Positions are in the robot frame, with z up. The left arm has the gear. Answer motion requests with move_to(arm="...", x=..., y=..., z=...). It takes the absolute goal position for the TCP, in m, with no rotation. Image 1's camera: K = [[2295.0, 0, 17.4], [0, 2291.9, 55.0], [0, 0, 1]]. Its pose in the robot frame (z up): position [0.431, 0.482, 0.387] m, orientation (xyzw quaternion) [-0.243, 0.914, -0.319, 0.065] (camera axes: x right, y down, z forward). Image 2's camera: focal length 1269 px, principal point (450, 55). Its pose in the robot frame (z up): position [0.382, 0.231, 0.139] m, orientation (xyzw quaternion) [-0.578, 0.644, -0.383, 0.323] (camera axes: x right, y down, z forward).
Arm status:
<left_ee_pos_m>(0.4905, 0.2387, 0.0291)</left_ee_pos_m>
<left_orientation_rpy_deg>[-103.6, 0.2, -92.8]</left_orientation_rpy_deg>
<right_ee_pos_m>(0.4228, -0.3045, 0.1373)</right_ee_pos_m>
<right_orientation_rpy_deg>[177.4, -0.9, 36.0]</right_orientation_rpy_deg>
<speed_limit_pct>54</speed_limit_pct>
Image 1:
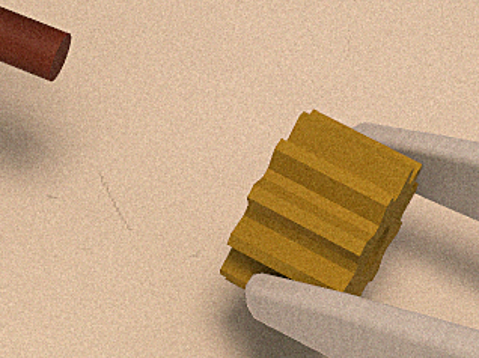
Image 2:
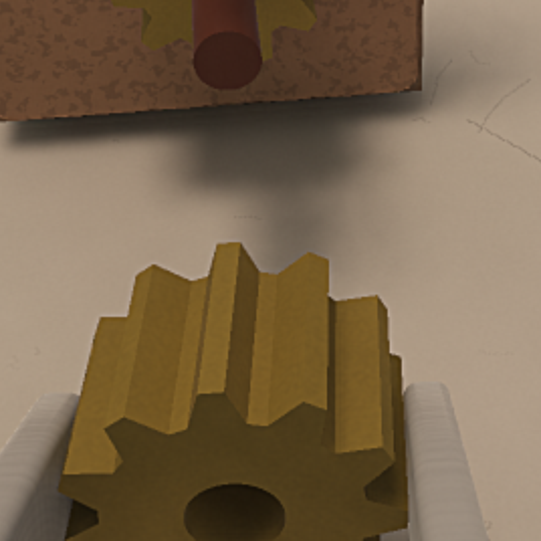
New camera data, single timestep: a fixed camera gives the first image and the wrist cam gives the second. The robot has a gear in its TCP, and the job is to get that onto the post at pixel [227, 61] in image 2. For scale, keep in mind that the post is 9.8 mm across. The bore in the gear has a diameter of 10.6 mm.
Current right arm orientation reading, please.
[177.4, -0.9, 36.0]
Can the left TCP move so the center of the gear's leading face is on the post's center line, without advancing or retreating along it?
move_to(arm="left", x=0.4905, y=0.2386, z=0.0453)
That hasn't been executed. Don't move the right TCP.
move_to(arm="right", x=0.4228, y=-0.3045, z=0.1373)
